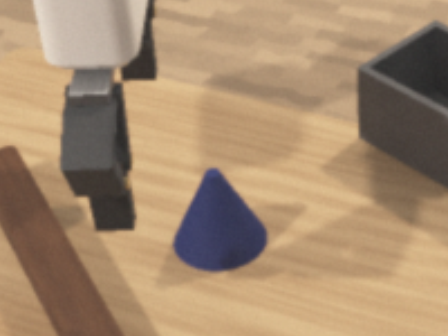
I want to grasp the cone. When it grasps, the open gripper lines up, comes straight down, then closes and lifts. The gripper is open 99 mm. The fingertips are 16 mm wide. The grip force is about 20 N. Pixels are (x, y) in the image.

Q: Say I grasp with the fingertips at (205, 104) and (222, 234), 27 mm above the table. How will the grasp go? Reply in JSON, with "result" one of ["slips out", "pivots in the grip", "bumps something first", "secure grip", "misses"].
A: {"result": "secure grip"}
